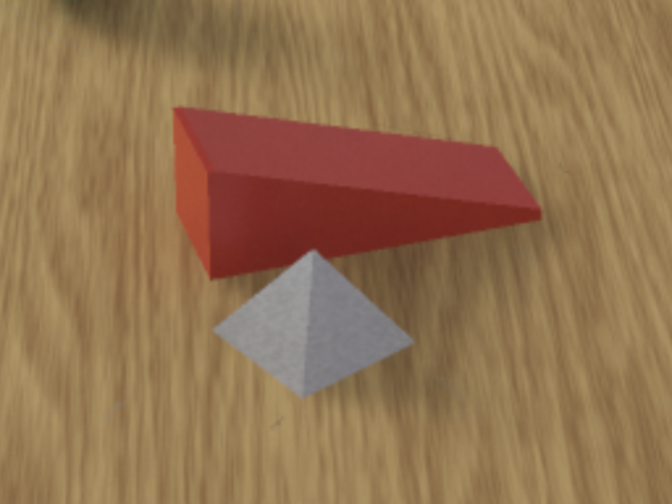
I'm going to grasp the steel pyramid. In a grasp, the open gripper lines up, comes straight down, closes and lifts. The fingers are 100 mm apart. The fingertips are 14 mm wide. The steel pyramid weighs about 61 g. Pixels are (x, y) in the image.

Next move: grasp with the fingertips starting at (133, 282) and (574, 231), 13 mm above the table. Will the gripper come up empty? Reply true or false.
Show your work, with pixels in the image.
Way in: clear.
The fingers overlap it by 7 mm from their tips.
They meet a corner or a slope.
That's too steep for friction to hold.
Answer: true
